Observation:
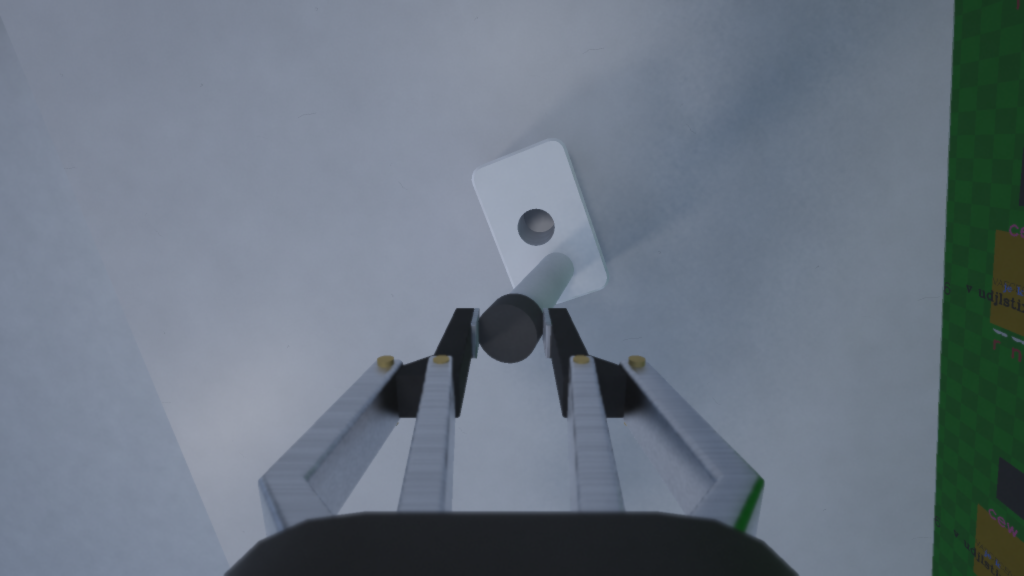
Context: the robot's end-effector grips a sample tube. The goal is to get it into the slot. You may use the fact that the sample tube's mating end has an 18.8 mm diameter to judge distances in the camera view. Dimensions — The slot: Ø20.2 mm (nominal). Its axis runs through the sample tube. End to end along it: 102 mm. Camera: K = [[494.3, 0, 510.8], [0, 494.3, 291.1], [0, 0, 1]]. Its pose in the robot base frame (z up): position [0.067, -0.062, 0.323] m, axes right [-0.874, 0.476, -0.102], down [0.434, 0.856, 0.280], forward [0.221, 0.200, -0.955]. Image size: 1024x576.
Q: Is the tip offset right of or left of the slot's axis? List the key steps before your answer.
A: Tip at (557, 268), slot at (536, 227)
Gap along the axis ≈ 1.5 mm
Pushed straight in, it lands at (557, 268)
Its miss has a component of 21.9 px right
Scale that way ≈ 1.83 px/mm
Offset = 21.9 / 1.83 = 12.0 mm
Answer: Right

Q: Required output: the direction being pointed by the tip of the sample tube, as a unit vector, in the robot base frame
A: [-0.15, 0.08, -0.99]

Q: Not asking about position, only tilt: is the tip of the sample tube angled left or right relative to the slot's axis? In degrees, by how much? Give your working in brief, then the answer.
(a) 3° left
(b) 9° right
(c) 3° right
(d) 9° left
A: Tip at (557, 268)
50 mm back along its center line: (537, 294)
If it were straight, that would be at (555, 294)
The difference has a component of 18.2 px left
At about 2.21 px/mm, that's 18.2 / 2.21 = 8.2 mm
Its rear end leans asin(8.2 / 50) = 9° that way, so its tip points right
Answer: b

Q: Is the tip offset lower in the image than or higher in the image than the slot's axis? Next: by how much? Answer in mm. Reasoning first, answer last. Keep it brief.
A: Tip at (557, 268), slot at (536, 227)
Gap along the axis ≈ 1.5 mm
Pushed straight in, it lands at (557, 268)
Its miss has a component of 40.3 px down in the image
Scale that way ≈ 1.8 px/mm
Offset = 40.3 / 1.8 = 22.4 mm
Answer: Lower, 22.4 mm

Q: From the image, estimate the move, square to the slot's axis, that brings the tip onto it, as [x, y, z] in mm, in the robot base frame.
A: [-0.2, -25.4, 0.0]
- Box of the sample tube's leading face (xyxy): [542, 253, 572, 283]
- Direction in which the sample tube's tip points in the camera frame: [0.27, -0.27, 0.92]
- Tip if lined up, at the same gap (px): (535, 227)
